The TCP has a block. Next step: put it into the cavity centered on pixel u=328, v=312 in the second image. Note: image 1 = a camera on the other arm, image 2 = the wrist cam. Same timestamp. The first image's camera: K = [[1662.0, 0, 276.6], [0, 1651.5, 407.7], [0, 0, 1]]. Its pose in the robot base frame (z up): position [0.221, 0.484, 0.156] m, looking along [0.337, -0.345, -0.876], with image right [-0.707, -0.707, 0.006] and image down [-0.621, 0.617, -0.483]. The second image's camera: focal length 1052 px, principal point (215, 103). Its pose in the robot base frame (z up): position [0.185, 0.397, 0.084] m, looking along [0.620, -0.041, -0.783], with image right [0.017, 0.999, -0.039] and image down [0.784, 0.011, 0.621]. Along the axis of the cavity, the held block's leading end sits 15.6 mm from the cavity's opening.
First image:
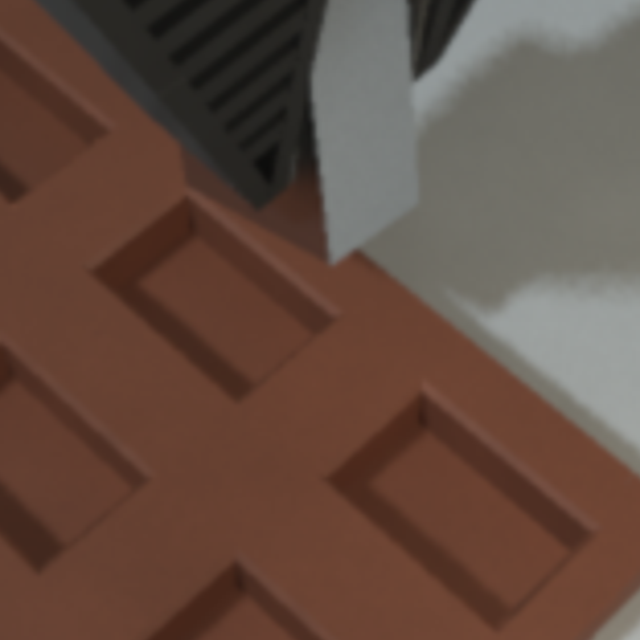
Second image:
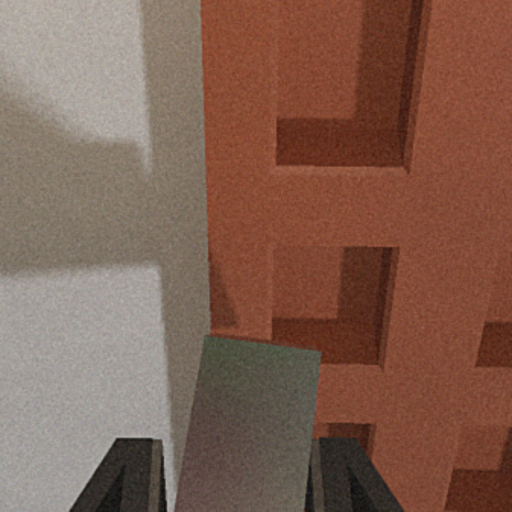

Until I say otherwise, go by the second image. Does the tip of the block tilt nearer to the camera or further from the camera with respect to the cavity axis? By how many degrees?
17 degrees nearer
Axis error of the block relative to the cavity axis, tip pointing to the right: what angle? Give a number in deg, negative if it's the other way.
8
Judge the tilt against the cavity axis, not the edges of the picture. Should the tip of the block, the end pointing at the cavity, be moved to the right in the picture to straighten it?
No
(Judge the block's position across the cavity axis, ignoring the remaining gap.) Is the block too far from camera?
No
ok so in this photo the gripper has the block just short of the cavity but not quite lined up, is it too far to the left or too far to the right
too far to the left
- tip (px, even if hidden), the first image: (301, 200)
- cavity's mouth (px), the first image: (211, 289)
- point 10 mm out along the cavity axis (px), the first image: (209, 245)
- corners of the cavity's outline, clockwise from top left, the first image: (90, 266), (187, 191), (334, 313), (237, 395)
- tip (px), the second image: (264, 371)
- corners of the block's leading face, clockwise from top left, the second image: (214, 332), (314, 346), (309, 406), (221, 393)
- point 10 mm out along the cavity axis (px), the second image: (331, 366)
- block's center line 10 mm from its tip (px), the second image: (254, 445)
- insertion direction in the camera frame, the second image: [0.04, -0.62, 0.78]
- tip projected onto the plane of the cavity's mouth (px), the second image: (264, 284)
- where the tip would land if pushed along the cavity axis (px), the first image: (299, 273)
